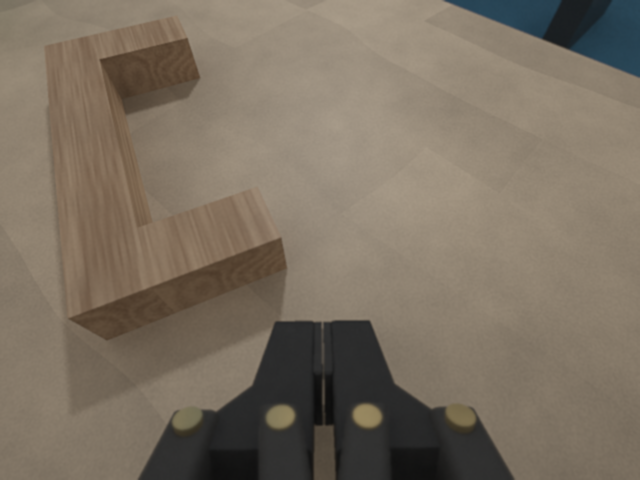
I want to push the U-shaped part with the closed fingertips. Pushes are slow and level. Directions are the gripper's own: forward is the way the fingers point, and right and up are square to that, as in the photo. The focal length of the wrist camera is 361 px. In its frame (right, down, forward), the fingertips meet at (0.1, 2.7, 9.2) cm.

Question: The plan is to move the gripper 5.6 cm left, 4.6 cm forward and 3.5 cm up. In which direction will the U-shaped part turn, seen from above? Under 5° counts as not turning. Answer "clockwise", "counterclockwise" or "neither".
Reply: neither

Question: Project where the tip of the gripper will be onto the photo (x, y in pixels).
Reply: (155, 176)
